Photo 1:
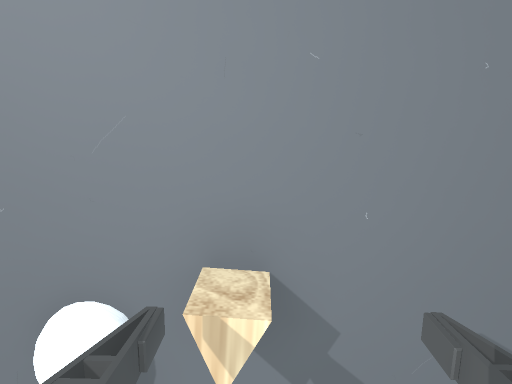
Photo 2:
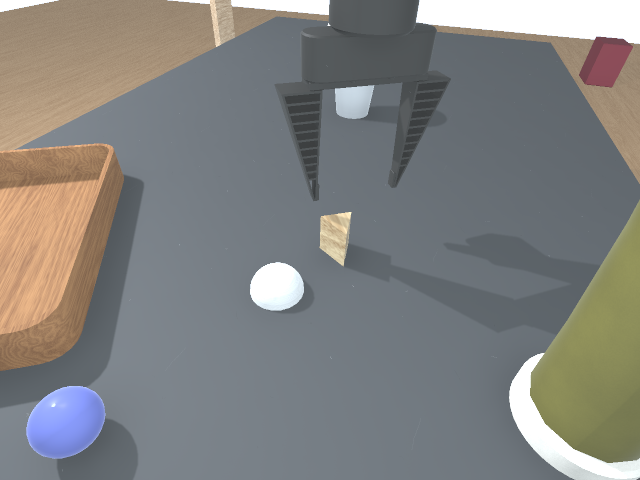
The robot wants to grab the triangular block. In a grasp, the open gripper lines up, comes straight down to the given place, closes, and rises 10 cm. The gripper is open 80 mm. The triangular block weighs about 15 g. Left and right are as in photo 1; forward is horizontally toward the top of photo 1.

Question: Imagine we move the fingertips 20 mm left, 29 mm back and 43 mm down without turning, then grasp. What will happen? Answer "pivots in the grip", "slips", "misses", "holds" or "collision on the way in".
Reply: holds

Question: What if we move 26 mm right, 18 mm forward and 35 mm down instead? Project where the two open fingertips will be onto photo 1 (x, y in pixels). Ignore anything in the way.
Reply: (250, 231) and (451, 235)

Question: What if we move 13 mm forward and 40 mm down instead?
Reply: (189, 238) and (381, 242)
